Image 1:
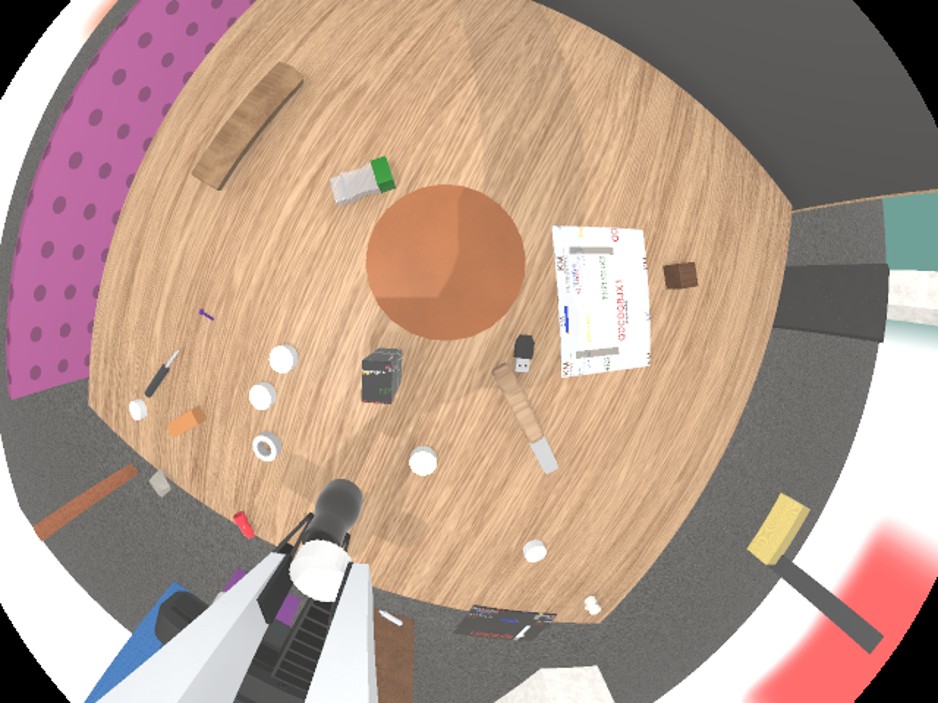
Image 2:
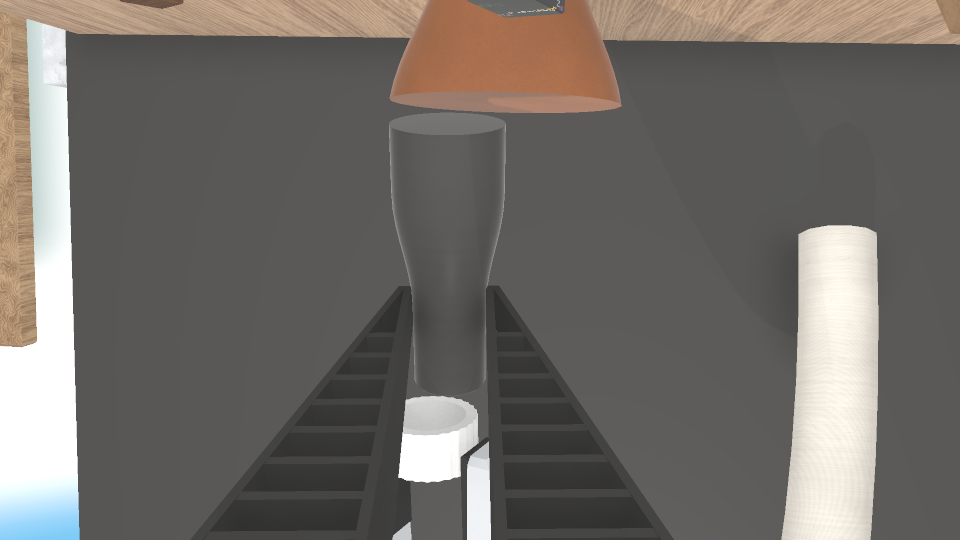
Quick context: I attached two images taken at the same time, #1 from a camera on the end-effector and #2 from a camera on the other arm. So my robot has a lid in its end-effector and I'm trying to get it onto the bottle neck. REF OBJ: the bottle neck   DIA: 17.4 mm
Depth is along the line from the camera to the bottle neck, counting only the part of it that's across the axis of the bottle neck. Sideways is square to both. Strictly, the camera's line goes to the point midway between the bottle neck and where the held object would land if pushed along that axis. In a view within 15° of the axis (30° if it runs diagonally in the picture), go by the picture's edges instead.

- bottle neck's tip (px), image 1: (320, 544)
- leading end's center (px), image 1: (325, 563)
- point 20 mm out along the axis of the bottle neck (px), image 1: (310, 567)
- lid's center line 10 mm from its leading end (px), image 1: (319, 577)
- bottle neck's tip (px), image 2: (450, 378)
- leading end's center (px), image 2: (429, 414)
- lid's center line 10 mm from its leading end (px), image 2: (430, 451)
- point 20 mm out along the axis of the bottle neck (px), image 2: (450, 448)
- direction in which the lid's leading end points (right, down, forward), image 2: [-0.02, -0.97, -0.24]
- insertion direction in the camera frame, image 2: [0.00, -0.93, -0.36]
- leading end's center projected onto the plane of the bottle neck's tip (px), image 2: (428, 381)
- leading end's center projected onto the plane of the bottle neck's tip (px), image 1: (329, 552)

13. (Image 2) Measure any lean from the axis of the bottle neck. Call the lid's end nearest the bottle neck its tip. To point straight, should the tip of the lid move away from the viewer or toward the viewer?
toward

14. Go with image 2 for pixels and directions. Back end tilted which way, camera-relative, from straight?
Toward the camera.

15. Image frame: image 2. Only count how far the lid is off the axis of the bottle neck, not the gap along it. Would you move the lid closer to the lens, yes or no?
No

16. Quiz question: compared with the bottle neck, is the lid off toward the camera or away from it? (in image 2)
Toward it

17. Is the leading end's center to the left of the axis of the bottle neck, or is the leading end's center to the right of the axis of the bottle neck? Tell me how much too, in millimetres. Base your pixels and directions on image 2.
5 mm left

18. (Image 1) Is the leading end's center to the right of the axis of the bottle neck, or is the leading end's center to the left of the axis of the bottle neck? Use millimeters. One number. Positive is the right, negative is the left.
5

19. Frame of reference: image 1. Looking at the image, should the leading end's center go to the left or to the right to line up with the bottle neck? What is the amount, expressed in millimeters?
5 mm left
